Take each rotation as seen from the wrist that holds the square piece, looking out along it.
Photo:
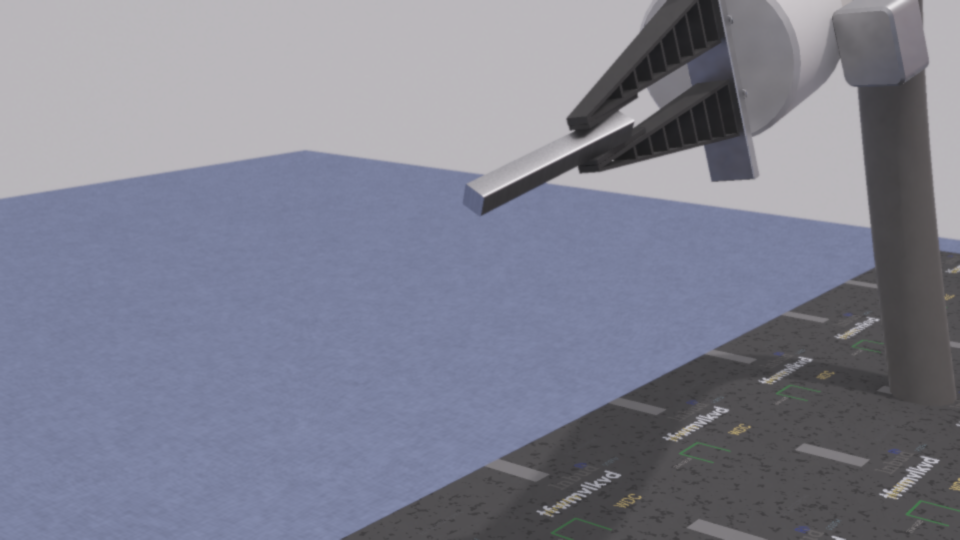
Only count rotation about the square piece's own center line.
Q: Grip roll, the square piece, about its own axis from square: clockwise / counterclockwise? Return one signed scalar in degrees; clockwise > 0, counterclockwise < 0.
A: -31
